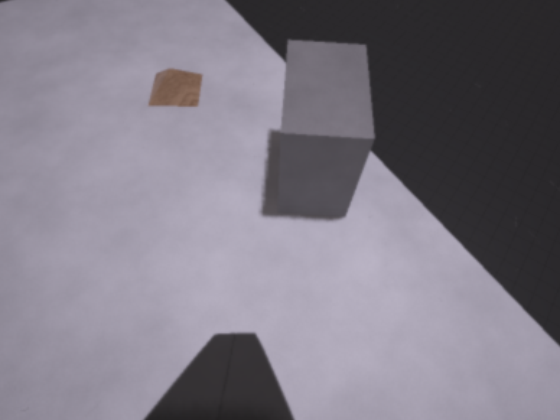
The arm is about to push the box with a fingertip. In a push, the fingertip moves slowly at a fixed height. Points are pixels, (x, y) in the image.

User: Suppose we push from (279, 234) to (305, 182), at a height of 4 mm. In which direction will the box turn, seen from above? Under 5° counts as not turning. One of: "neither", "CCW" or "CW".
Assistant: neither
